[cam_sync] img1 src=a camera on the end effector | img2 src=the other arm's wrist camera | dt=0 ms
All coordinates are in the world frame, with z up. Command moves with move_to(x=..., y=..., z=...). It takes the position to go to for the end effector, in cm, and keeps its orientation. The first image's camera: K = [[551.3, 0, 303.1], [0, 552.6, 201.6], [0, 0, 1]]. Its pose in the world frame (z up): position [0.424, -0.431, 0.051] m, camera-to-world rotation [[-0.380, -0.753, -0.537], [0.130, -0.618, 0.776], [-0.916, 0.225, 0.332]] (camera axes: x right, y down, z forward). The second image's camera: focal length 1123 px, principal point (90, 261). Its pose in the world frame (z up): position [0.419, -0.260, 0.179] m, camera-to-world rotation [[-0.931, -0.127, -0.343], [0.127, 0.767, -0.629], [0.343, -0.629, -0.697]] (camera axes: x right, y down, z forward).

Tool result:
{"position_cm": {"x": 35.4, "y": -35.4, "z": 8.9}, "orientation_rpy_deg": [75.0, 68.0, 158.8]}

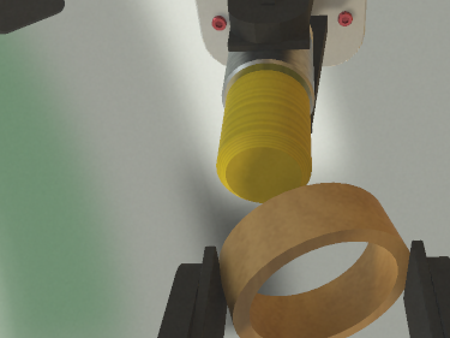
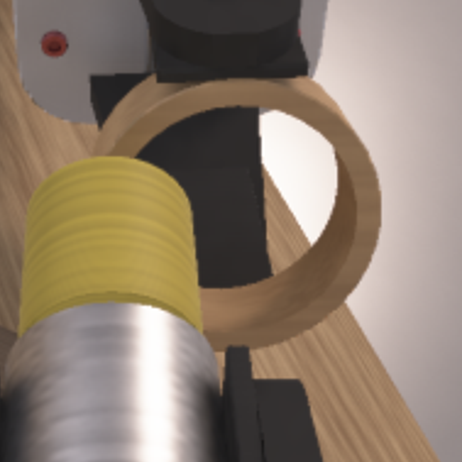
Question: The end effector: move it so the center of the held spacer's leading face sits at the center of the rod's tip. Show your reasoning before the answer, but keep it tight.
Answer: Now at {"x": 35.4, "y": -35.4, "z": 8.9}
Move by {"x": 1.8, "y": 0.3, "z": 0.2}
x: 35.4 + 1.8 = 37.2
y: -35.4 + 0.3 = -35.1
z: 8.9 + 0.2 = 9.1
Answer: move_to(x=37.2, y=-35.1, z=9.1)
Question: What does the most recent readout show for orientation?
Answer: [75.0, 68.0, 158.8]
